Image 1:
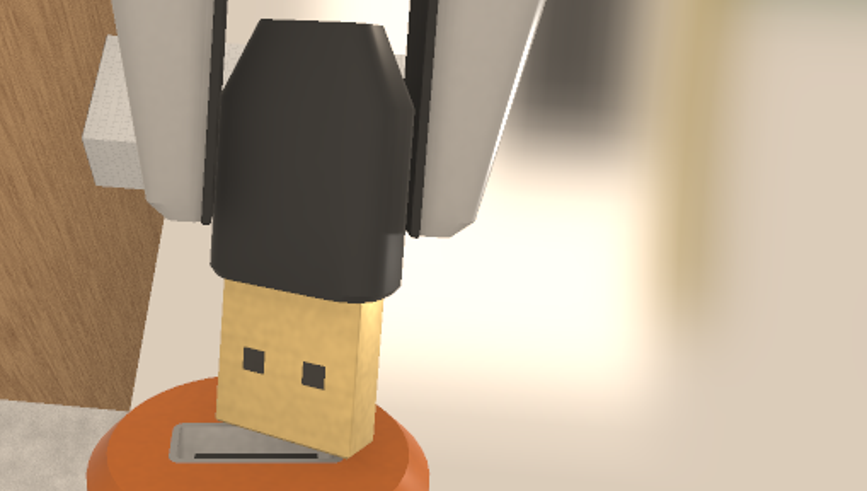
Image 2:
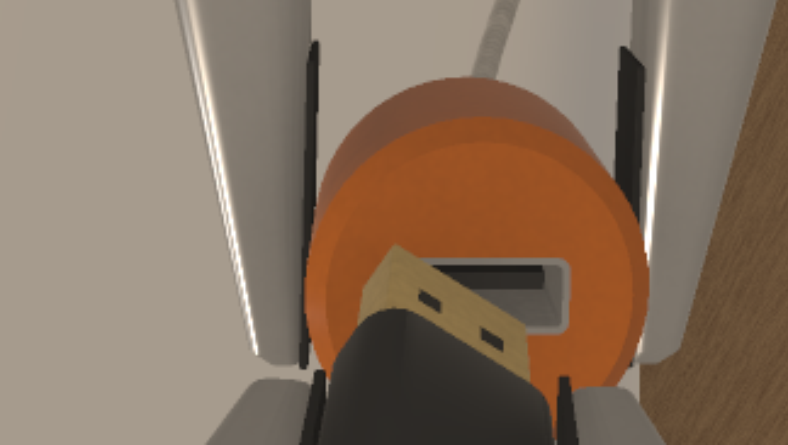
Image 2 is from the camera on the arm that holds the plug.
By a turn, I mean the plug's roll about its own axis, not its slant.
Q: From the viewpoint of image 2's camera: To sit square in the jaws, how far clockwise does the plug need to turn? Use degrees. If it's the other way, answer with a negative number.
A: -32
